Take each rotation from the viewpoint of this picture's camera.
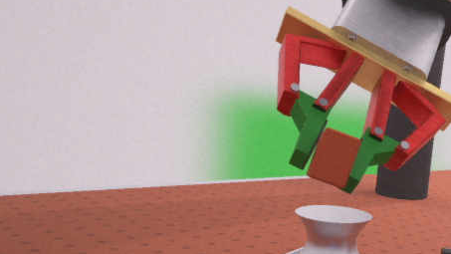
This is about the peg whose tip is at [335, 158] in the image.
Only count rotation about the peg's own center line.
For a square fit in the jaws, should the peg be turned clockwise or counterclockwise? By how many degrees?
Clockwise, 7°
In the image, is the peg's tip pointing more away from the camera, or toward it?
Toward
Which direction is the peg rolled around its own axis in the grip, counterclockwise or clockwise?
Counterclockwise
